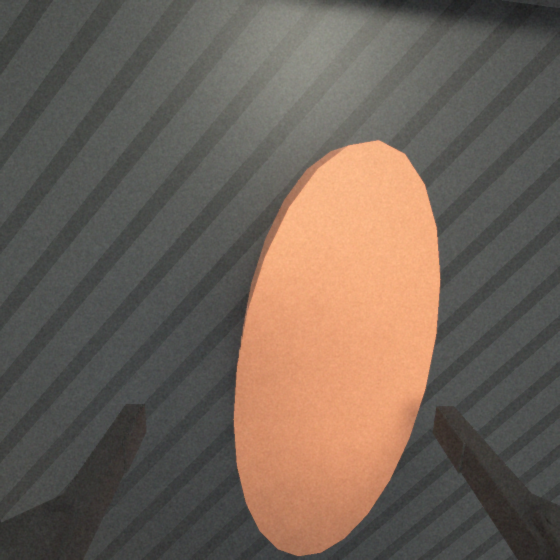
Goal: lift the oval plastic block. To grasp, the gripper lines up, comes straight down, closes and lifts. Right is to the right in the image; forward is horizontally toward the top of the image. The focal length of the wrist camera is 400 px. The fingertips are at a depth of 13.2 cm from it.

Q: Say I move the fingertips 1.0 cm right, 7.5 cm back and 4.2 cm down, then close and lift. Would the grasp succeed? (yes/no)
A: no

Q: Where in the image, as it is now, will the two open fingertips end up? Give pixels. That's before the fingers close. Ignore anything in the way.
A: (206, 504) and (404, 504)

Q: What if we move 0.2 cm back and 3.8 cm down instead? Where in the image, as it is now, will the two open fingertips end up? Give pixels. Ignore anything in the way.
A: (172, 367) and (397, 370)

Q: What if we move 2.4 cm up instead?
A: (119, 472) and (470, 472)
